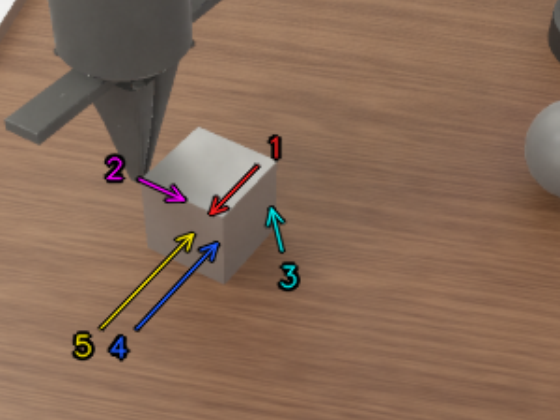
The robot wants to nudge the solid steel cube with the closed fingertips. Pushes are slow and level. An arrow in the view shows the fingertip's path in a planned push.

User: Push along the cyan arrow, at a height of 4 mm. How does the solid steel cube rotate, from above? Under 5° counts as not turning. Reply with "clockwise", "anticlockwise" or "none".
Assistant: anticlockwise
